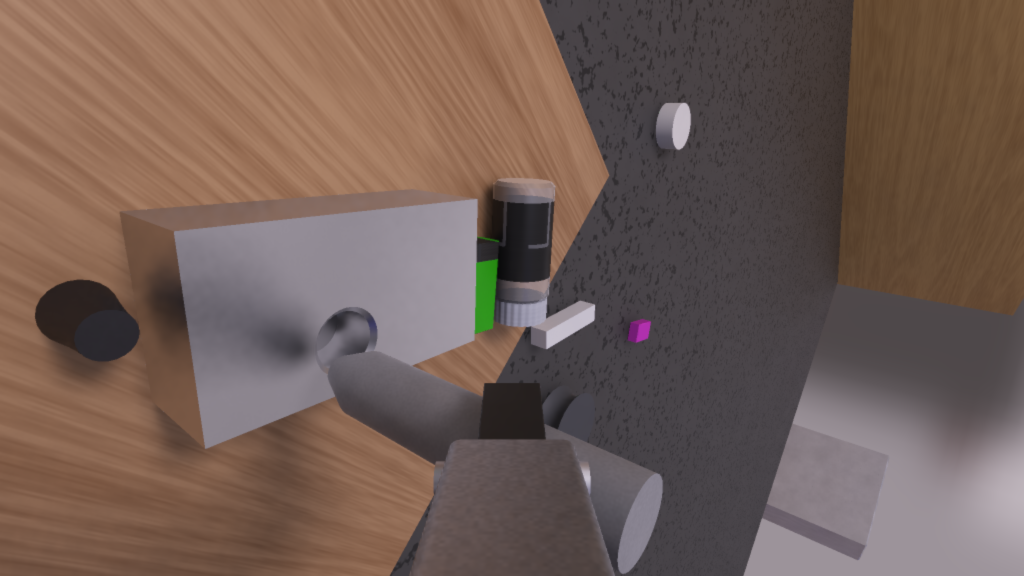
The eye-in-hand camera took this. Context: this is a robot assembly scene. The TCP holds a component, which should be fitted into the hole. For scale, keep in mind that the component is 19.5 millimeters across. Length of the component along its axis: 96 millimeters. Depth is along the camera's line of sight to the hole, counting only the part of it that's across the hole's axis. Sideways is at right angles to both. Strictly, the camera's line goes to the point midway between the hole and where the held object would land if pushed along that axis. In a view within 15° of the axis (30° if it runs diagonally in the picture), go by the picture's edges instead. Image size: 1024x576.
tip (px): (342, 371)
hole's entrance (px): (347, 342)
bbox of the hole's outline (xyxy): [320, 312, 373, 371]
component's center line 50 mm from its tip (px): (465, 433)
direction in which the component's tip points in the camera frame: [-0.79, -0.21, 0.58]
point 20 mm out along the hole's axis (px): (387, 360)
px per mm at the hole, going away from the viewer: 2.4
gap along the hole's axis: 11.2 mm
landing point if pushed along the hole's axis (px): (320, 360)
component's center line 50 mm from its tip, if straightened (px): (463, 434)
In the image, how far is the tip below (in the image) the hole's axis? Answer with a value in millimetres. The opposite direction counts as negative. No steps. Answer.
+8.7
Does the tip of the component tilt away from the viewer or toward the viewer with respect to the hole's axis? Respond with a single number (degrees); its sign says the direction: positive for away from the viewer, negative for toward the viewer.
-0.7
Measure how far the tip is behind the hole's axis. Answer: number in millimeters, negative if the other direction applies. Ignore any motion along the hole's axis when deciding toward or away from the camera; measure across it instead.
-5.7
